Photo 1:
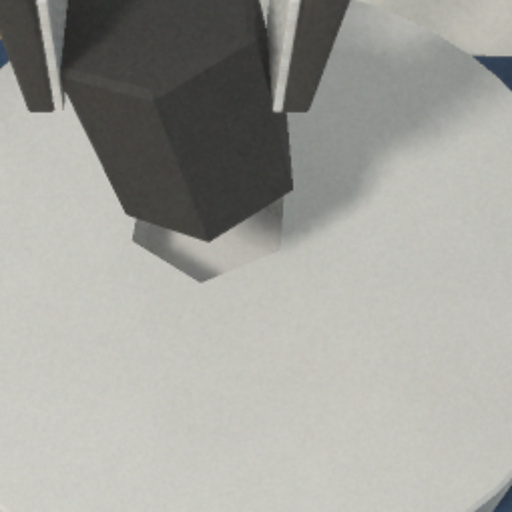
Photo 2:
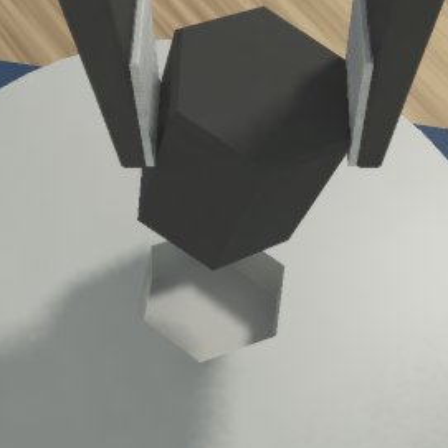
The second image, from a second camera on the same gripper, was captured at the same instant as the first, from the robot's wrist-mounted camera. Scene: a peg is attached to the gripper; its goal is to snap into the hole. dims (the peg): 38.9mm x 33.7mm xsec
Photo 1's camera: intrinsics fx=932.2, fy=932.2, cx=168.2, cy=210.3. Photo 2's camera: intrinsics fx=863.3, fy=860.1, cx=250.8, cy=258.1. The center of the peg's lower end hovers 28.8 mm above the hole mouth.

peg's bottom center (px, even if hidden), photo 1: (208, 168)
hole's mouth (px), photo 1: (209, 209)
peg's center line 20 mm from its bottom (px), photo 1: (185, 101)
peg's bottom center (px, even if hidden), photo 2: (214, 194)
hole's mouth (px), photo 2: (212, 289)
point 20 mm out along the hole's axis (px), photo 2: (216, 249)
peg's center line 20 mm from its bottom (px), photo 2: (236, 147)
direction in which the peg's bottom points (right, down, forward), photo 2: [-0.25, 0.42, 0.87]
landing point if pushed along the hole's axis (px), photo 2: (209, 257)
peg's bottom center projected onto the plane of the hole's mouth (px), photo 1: (215, 242)
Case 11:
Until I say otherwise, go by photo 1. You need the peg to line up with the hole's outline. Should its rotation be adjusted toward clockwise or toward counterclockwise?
It should be adjusted toward clockwise.
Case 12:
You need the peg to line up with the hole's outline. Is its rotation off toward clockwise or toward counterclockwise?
It's off toward counterclockwise.
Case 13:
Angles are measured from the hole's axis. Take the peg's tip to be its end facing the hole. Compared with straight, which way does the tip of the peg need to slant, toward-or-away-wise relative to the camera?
Away from the camera
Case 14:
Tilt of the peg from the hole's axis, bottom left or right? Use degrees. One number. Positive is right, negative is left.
+10
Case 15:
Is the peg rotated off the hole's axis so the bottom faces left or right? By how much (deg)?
10° right
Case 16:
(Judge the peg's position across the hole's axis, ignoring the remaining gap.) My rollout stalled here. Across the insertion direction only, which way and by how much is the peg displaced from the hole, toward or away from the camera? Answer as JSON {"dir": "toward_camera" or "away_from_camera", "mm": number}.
{"dir": "toward_camera", "mm": 9.1}
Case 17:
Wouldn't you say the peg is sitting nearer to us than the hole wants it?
Yes
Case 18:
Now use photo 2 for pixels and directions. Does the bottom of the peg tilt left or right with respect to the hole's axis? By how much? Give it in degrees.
10° left
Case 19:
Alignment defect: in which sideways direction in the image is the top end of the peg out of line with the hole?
Right
